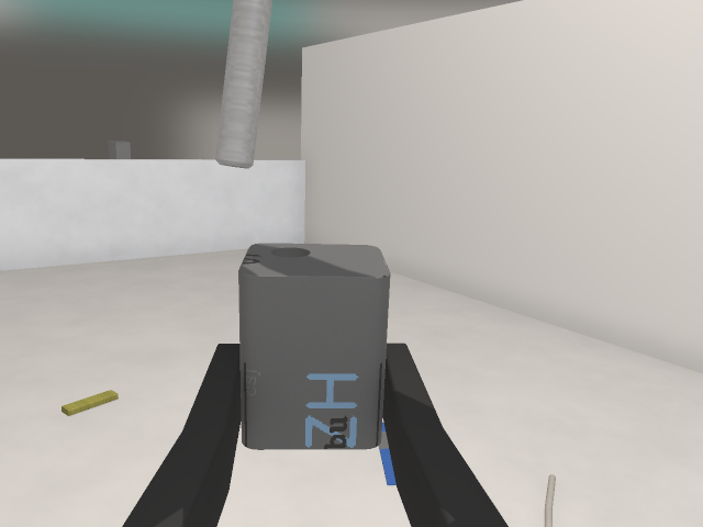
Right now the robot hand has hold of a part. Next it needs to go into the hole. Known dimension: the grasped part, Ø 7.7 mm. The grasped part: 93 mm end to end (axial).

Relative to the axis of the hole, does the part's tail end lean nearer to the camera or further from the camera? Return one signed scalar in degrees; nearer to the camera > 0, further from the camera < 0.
-10

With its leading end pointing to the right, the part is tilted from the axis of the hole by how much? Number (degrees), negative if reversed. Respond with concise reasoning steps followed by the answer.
Leading end at [234, 166]
30 mm back along its center line: [251, 18]
If it were straight, that would be at [230, 9]
The difference has a component of 19.2 px to the right
At about 5.14 px/mm, that's 19.2 / 5.14 = 3.7 mm
Its tail end leans asin(3.7 / 30) = 7° that way, so its leading end points to the left
Answer: -7

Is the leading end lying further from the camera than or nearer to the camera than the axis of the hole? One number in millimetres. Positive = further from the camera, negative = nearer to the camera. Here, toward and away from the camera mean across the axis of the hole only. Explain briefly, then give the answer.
Leading end at [234, 166], hole at [290, 252]
Gap along the axis ≈ 20.2 mm
Pushed straight in, it lands at [235, 260]
Its miss has a component of 7.6 px nearer to the camera
Scale that way ≈ 1.15 px/mm
Offset = 7.6 / 1.15 = 6.6 mm
Answer: -6.6

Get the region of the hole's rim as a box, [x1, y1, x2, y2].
[270, 247, 310, 257]

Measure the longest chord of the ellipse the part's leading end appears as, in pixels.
30 px

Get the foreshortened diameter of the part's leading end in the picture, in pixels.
2 px

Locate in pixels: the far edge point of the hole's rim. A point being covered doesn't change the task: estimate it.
[289, 247]

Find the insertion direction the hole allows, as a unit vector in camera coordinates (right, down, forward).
[-0.03, 0.96, 0.27]

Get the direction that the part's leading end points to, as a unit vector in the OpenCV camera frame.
[-0.13, 0.99, 0.09]
